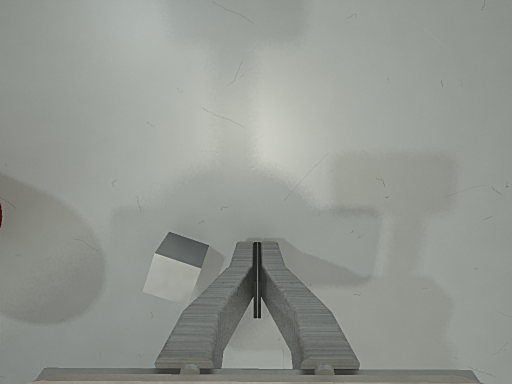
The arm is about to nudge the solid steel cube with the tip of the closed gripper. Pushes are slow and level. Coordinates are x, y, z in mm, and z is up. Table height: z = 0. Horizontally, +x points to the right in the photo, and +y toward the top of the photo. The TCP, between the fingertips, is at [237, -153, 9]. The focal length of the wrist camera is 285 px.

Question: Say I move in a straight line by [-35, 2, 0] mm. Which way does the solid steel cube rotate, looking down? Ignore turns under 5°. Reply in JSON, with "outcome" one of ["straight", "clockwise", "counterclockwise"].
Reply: {"outcome": "counterclockwise"}

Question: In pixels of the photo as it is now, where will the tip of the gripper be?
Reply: [184, 254]

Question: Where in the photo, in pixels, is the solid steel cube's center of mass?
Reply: [177, 267]
